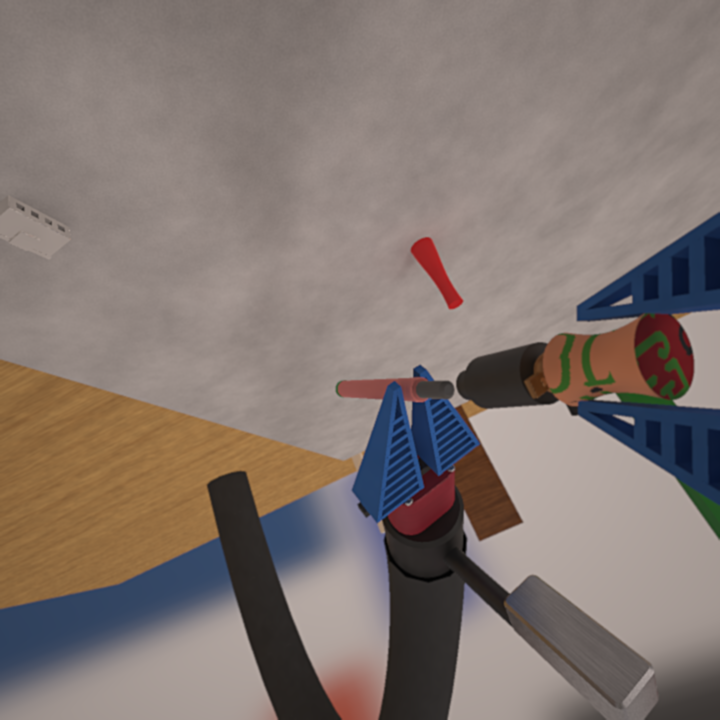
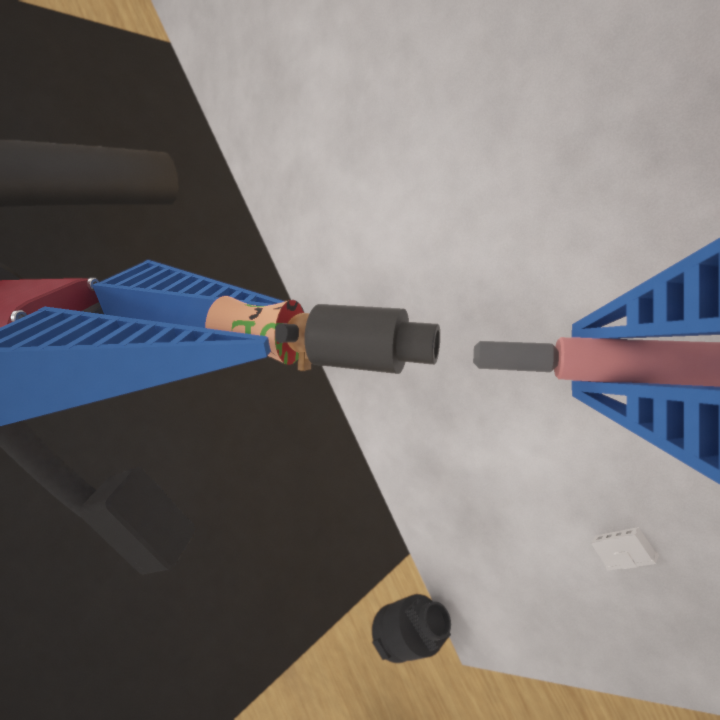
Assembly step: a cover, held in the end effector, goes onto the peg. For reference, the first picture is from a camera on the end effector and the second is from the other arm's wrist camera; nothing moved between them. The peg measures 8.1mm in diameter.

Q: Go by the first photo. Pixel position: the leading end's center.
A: (468,385)
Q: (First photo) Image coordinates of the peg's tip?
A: (449,389)
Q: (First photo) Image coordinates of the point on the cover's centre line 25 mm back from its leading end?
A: (513,378)
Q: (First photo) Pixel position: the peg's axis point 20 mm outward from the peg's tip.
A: (480,390)
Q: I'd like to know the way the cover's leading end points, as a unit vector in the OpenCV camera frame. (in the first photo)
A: [-0.38, 0.15, 0.91]
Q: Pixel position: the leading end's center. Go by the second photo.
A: (436,344)
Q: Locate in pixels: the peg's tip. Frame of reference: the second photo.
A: (473,354)
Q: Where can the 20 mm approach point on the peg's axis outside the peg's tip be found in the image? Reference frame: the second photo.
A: (404,351)
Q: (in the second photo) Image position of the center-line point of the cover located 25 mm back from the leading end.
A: (358,337)
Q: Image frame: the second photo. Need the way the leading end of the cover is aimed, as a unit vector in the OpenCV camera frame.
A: [0.94, 0.09, -0.34]
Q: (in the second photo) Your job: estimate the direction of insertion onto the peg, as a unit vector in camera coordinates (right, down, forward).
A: [0.96, 0.05, -0.26]
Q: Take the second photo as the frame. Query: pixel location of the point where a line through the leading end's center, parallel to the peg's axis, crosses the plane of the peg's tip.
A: (473,345)
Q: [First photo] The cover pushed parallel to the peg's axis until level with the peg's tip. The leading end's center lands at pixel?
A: (452,385)
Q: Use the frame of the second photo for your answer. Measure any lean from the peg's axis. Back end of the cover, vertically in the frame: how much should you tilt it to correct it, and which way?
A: 3°, down
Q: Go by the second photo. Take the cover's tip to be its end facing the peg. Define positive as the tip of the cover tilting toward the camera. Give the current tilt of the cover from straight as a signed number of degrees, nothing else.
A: 5
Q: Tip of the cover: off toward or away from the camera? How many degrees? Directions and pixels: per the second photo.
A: Toward, 5°
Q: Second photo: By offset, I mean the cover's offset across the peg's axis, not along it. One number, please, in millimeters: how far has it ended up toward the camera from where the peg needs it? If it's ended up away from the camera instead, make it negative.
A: -0.8 mm
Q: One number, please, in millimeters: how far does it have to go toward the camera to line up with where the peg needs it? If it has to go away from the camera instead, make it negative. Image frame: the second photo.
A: +0.8 mm
